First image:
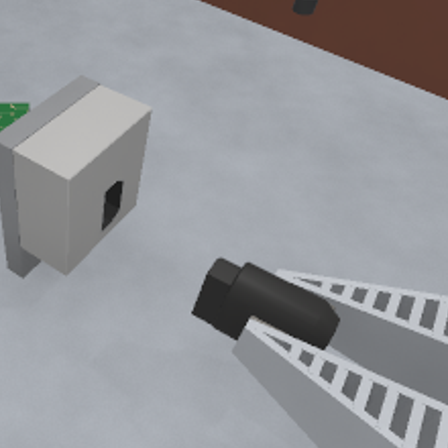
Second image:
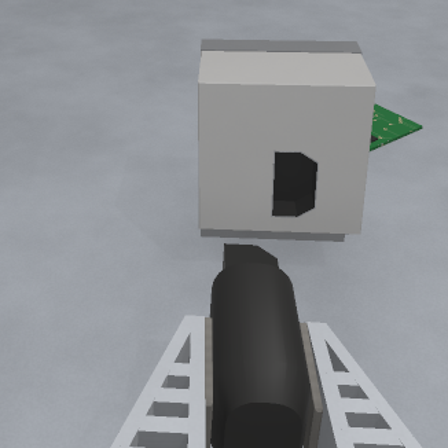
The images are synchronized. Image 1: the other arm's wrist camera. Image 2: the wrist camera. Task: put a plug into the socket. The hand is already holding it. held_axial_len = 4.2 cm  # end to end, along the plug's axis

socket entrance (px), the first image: x=112, y=204
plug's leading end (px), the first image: x=206, y=282
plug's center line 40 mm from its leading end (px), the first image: x=318, y=341
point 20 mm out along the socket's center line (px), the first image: x=152, y=225
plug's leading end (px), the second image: x=247, y=283
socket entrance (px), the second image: x=294, y=185
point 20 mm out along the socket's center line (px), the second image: x=300, y=224
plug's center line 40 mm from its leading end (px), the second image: x=260, y=435
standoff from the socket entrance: 52 mm
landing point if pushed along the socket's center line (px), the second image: x=244, y=168
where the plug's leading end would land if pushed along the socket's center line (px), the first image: x=90, y=217
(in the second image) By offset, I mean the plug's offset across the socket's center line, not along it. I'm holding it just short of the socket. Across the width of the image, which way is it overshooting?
To the left.
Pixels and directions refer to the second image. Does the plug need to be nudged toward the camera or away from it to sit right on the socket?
Away from it
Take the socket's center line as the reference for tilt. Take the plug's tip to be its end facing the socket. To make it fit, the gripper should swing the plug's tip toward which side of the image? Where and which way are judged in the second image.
Right
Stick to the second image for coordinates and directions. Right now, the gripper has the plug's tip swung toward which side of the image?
Left
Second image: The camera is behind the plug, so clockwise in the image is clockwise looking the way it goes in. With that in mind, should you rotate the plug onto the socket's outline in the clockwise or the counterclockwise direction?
Rotate it in the counterclockwise direction.
